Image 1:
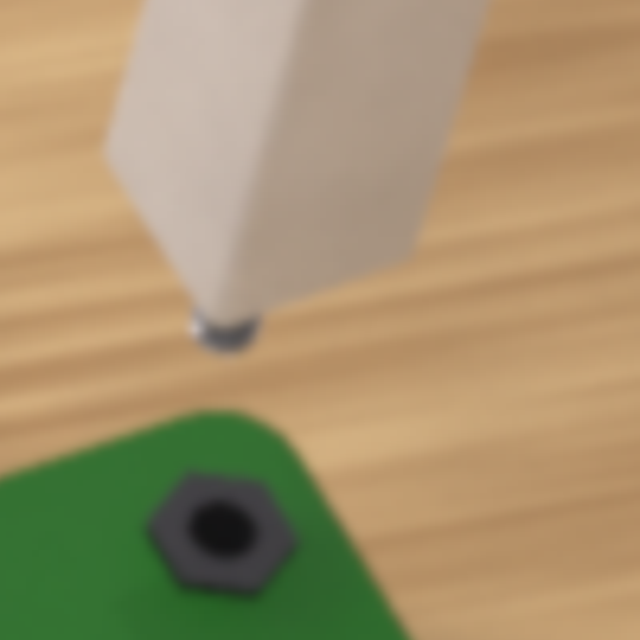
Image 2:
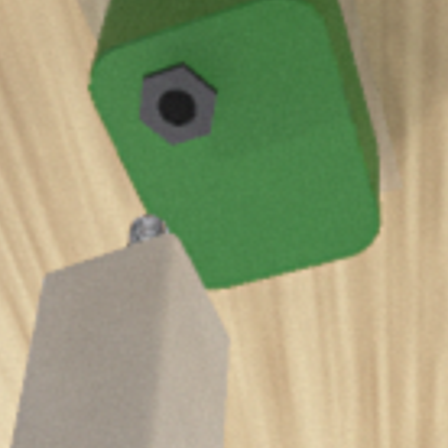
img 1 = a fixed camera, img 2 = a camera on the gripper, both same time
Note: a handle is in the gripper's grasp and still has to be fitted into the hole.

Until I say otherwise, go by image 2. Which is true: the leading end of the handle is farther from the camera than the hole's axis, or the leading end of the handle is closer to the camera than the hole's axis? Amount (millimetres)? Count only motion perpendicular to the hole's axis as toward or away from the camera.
farther, 4 mm
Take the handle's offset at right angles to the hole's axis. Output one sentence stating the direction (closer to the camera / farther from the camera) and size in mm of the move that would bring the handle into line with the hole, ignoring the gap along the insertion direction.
Move it 4 mm closer to the camera.
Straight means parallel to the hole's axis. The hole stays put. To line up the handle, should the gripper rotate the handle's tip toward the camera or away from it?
Rotate the tip 2° toward the camera.
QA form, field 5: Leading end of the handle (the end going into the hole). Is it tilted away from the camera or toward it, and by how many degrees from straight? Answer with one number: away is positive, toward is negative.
2°
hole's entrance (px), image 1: [222, 529]
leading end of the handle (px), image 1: [223, 328]
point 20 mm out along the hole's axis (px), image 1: [255, 395]
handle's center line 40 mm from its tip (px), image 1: [304, 43]
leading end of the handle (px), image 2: [149, 230]
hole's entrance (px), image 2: [177, 107]
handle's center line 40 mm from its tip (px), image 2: [125, 421]
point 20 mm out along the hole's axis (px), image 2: [165, 181]
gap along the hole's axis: 27 mm
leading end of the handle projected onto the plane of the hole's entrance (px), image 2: [167, 127]
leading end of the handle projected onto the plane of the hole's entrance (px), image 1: [180, 513]
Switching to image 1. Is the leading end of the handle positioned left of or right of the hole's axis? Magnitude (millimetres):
left, 4 mm
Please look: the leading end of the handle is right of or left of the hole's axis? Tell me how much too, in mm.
left, 4 mm
